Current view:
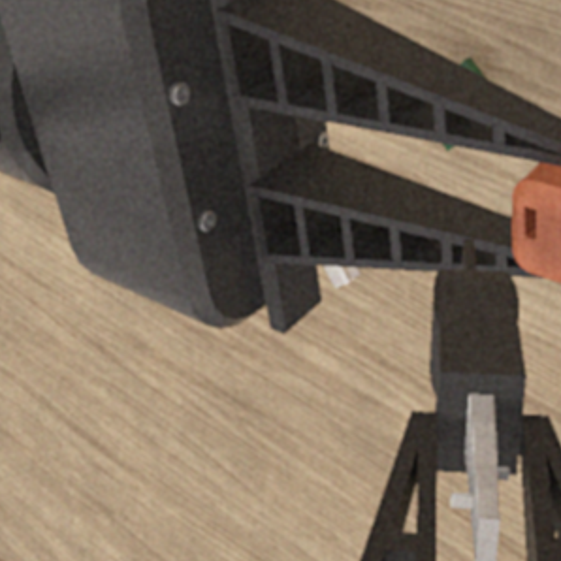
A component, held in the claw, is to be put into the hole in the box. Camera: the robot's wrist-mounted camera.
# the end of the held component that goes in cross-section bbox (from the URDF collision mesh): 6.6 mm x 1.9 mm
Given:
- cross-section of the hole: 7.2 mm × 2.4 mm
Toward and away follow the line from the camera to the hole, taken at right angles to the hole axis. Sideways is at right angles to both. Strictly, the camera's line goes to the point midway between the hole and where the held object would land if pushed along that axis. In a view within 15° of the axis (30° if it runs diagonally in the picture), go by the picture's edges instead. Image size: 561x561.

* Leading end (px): [467, 254]
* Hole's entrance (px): [530, 224]
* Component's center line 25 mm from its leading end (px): [472, 329]
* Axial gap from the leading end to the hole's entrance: 16.9 mm
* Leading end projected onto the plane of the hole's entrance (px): [513, 210]

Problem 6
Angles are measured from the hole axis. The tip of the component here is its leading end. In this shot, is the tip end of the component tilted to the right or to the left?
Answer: It's tilted to the left.

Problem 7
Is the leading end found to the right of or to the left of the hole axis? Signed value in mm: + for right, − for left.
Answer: -4.1

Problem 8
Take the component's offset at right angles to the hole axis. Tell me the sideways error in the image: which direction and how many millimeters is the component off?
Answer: Left, 4.1 mm

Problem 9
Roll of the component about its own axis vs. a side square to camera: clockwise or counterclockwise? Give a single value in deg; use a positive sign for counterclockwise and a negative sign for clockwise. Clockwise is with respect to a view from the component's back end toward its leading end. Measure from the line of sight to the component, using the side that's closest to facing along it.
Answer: -7

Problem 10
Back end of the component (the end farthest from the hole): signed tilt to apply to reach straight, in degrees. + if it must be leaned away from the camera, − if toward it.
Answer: 27°
